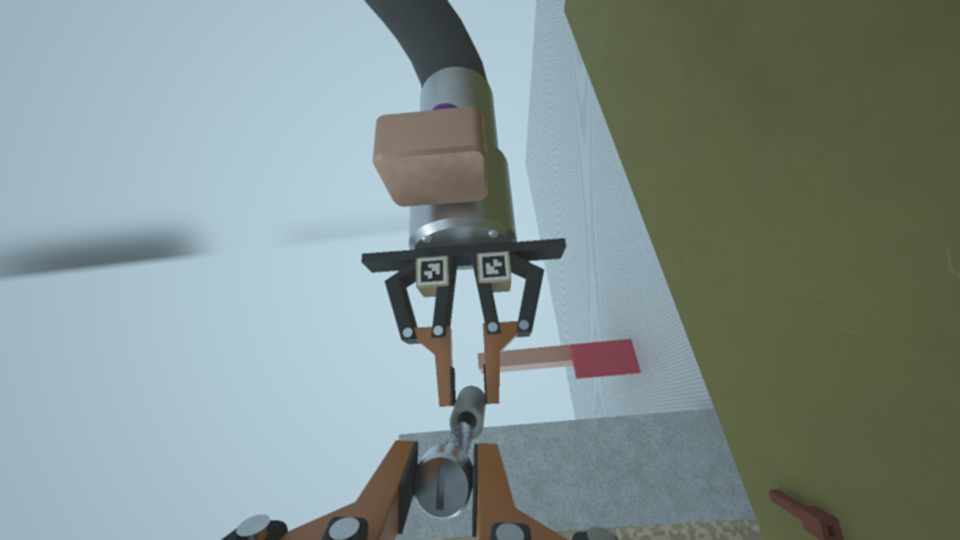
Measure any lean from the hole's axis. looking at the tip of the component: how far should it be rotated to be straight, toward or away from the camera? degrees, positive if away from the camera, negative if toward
-7.4°
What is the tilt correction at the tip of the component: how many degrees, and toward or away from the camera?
7.4° toward the camera
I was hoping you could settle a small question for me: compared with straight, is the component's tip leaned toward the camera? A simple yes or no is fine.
No
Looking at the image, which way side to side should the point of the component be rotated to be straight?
Left
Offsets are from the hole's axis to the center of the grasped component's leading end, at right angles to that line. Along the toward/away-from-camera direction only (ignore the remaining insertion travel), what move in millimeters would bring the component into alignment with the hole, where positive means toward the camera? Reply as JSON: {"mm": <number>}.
{"mm": -4.4}
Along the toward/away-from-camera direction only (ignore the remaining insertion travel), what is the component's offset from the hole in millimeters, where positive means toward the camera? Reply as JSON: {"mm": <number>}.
{"mm": 4.4}
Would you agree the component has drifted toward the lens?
Yes
